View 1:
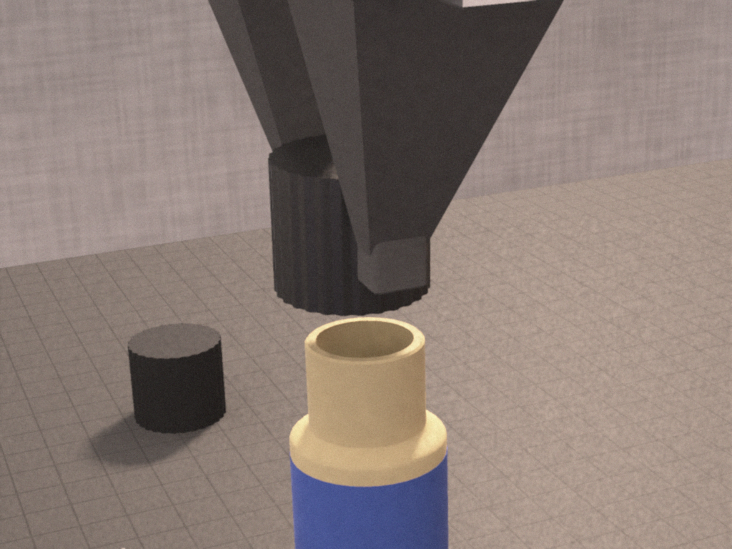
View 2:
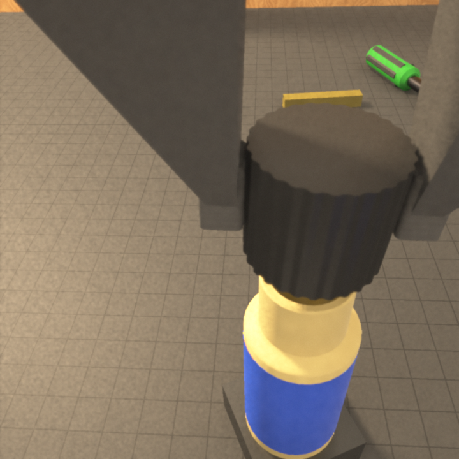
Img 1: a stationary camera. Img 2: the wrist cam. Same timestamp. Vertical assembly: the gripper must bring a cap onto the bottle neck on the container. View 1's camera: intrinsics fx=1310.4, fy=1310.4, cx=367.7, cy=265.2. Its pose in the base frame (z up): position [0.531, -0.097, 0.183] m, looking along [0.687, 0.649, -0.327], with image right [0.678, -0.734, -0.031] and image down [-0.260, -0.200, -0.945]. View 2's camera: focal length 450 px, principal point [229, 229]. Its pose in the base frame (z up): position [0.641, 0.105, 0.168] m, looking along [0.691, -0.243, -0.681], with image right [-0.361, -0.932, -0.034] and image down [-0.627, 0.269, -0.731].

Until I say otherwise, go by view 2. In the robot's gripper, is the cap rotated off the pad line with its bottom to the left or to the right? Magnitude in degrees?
0°
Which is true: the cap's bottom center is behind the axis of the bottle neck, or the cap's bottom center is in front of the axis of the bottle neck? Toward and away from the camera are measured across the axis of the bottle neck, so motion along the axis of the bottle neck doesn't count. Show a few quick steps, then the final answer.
View 2: bottom at [311, 245], bottle neck at [308, 273]
View 1: bottom at [352, 285], bottle neck at [364, 338]
Let g be the gap along the axis, d the offset away from view 2's camera, and s the offset to the right in view 2
s ≈ -0.2 mm
In view 2 it looks 5.9 mm out along the axis: 0.67 g + 0.74 d = 5.9
In view 1 it looks -2.0 mm across the axis (right is positive): 0.98 d + 0.22 s = -2.0
Solving: g = 11.0 mm, d = -2.0 mm
Final answer: in front
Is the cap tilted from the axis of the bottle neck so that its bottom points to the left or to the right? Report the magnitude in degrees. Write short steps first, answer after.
Bottom at [311, 245]
20 mm back along its center line: [325, 169]
If it were straight, that would be at [320, 169]
The difference has a component of 4.5 px to the right
At about 5.5 px/mm, that's 4.5 / 5.5 = 0.8 mm
Its tail end leans asin(0.8 / 20) = 2° that way, so its bottom points to the left
Final answer: 2° left
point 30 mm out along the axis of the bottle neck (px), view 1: [359, 188]
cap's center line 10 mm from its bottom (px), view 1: [351, 235]
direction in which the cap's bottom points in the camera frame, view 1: [0.02, 0.93, 0.36]
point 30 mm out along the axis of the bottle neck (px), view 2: [321, 168]
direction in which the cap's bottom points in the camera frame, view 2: [-0.01, 0.73, 0.69]
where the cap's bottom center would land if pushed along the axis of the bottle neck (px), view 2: [306, 279]
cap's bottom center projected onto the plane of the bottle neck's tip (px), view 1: [354, 339]
